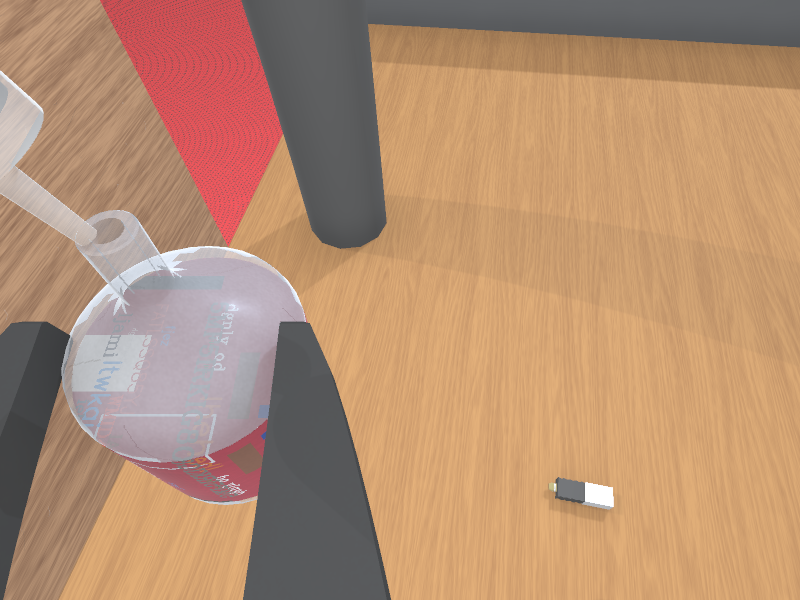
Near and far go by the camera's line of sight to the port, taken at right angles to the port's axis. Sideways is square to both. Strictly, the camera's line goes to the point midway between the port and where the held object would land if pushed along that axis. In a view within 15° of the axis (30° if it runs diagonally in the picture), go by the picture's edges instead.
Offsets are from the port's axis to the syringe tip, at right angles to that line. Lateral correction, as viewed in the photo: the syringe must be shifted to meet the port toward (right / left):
Right
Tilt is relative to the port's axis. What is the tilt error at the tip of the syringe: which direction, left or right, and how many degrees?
Right, 15°
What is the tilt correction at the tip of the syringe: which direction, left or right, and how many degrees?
Left, 15°
